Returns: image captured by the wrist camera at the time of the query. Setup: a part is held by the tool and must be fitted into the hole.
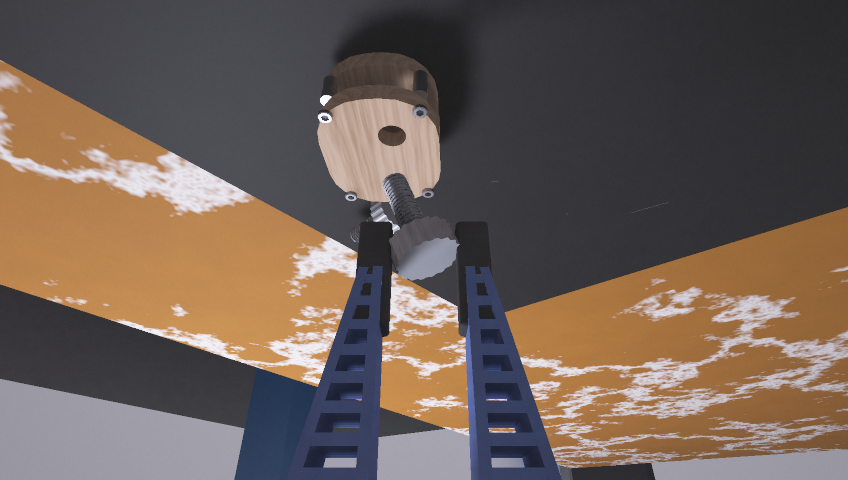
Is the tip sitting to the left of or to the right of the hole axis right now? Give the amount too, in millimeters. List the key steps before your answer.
Tip at [393, 181], hole at [392, 136]
Gap along the axis ≈ 20.0 mm
Pushed straight in, it lands at [395, 136]
Its miss has a component of 3.9 px to the right
Scale that way ≈ 2.96 px/mm
Offset = 3.9 / 2.96 = 1.3 mm
Final answer: 1.3 mm right

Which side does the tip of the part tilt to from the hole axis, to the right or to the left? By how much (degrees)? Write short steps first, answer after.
Tip at [393, 181]
30 mm back along its center line: [426, 255]
If it were straight, that would be at [389, 264]
The difference has a component of 36.5 px to the right
At about 3.57 px/mm, that's 36.5 / 3.57 = 10.2 mm
Its rear end leans asin(10.2 / 30) = 20° that way, so its tip points to the left
Final answer: 20° left

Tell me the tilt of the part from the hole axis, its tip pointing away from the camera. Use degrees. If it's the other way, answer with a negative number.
5
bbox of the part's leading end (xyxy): [382, 172, 405, 190]
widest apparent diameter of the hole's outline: 28 px
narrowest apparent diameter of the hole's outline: 21 px
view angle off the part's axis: 49°
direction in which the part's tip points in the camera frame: [-0.35, -0.76, 0.55]
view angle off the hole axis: 45°
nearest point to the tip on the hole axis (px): [389, 181]
